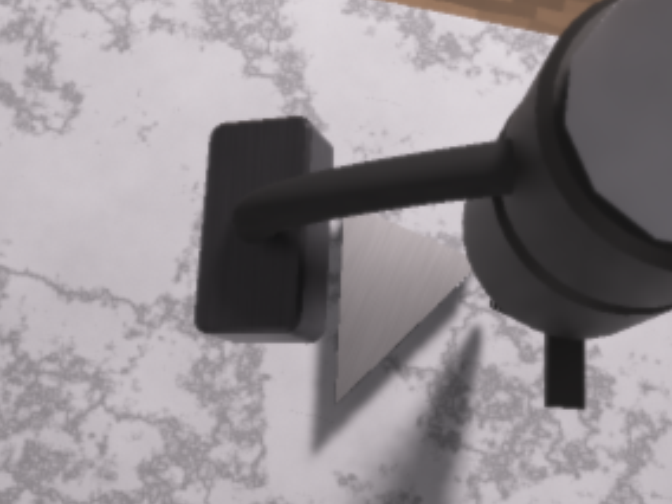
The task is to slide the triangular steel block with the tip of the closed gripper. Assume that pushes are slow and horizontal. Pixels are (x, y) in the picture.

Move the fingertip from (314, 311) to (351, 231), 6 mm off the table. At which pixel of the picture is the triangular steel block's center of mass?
(385, 291)

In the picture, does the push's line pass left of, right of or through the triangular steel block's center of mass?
Left of it

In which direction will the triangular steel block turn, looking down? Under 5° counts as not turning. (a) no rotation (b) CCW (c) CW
c
